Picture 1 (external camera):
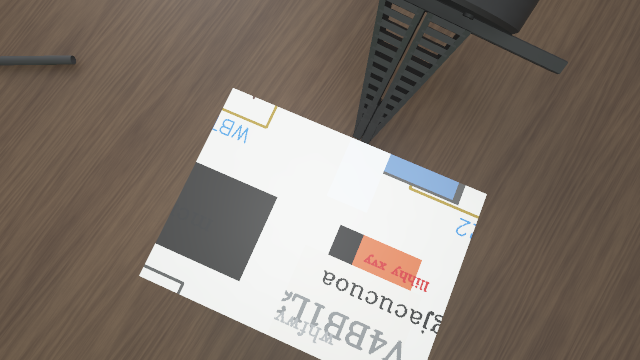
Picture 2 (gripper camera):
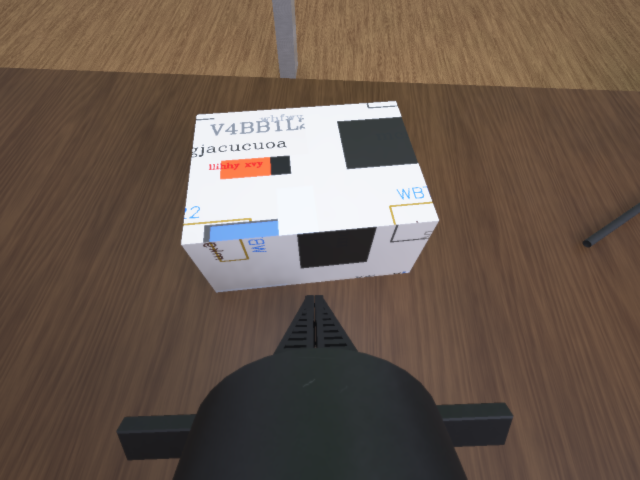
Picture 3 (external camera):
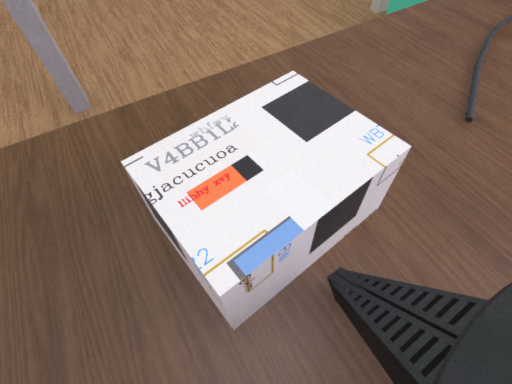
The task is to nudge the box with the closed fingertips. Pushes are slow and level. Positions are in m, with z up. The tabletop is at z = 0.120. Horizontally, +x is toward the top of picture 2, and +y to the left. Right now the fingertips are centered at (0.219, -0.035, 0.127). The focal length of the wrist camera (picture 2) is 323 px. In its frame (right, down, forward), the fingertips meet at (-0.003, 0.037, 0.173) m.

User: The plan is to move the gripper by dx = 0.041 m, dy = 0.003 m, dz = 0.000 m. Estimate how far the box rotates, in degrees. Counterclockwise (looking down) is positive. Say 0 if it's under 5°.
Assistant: 0
